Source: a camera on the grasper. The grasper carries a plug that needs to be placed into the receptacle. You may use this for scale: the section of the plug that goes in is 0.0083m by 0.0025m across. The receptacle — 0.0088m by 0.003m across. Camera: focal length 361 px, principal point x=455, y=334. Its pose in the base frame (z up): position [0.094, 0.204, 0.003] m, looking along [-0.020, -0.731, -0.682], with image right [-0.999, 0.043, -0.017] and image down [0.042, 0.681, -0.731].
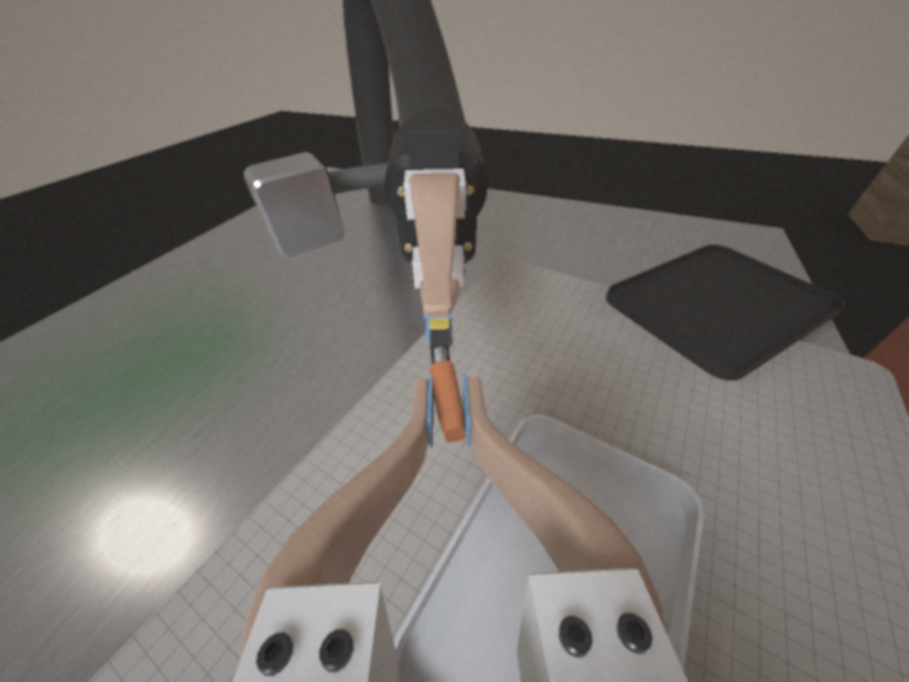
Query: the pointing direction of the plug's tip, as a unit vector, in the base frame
[0.14, -0.98, 0.15]
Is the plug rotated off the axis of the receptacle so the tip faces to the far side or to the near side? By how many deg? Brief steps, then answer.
Tip at x=439, y=354
20 mm back along its center line: x=449, y=405
If it were straight, that would be at x=440, y=403
The difference has a component of 3.7 px to the far side
At about 1.82 px/mm, that's 3.7 / 1.82 = 2.0 mm
Its rear end leans asin(2.0 / 20) = 6° that way, so its tip points to the near side
So: near side, 6°
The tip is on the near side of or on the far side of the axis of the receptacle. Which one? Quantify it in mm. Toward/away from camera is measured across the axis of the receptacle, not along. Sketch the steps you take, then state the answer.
Tip at x=439, y=354, receptacle at x=440, y=356
Gap along the axis ≈ 4.3 mm
Pushed straight in, it lands at x=439, y=345
Its miss has a component of 11.1 px to the near side
Scale that way ≈ 1.85 px/mm
Offset = 11.1 / 1.85 = 6.0 mm
So: near side, 6.0 mm
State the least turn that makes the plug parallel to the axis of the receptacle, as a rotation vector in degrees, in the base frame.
[6, 0, -8]
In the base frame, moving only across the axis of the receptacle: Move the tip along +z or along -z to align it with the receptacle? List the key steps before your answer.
Move right ≈ 0.3 mm, along [-1.00, 0.00, -0.04]
Move to the far side ≈ 6.0 mm, along [0.04, -0.04, -1.00]
z: 0.3 × -0.04 + 6.0 × -1.0 = -6.0 mm
So: -z
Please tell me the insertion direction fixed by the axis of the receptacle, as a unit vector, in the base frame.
[0.00, -1.00, 0.04]
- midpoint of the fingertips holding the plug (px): x=448, y=387
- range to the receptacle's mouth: 13.3 cm
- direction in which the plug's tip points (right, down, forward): [-0.19, -0.77, 0.61]
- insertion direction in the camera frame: [-0.04, -0.71, 0.70]
